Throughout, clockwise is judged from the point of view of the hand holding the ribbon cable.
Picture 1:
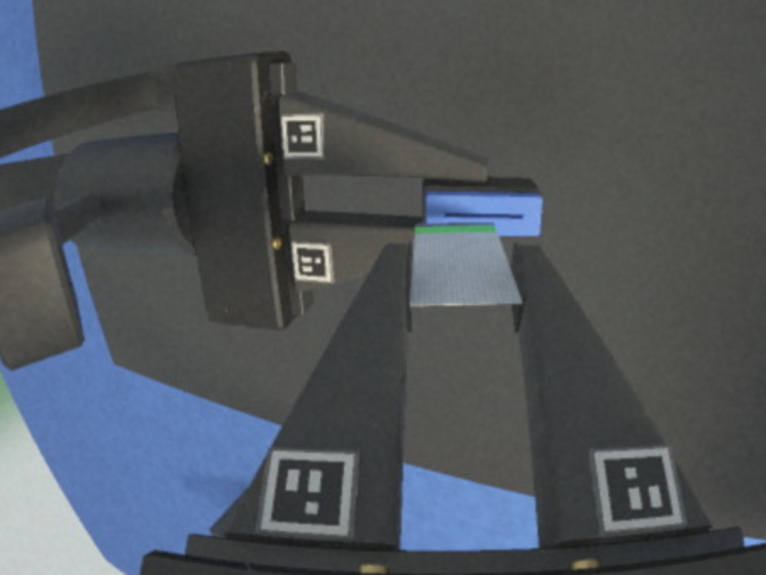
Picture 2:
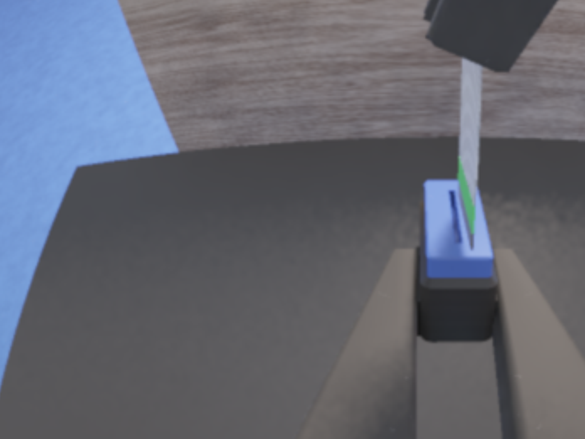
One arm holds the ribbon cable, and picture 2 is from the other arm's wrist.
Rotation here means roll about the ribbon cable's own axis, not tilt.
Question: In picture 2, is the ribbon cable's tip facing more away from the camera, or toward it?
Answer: Away

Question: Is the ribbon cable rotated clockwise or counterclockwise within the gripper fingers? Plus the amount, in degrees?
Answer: 2 deg counterclockwise
